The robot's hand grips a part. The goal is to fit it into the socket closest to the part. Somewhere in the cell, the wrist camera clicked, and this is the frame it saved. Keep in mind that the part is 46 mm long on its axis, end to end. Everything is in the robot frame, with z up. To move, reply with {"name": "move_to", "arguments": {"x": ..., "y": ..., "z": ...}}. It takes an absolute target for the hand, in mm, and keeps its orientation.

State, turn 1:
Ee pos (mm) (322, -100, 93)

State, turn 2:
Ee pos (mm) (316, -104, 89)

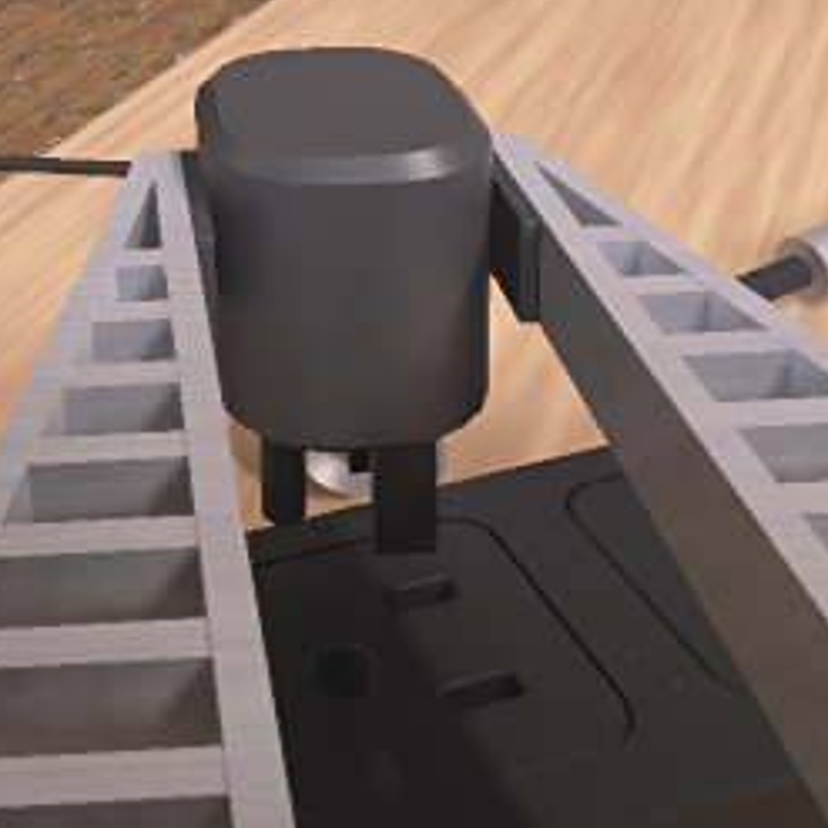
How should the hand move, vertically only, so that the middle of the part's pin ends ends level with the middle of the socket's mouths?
{"name": "move_to", "arguments": {"x": 316, "y": -104, "z": 84}}

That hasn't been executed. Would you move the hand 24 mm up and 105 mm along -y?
{"name": "move_to", "arguments": {"x": 316, "y": -209, "z": 113}}
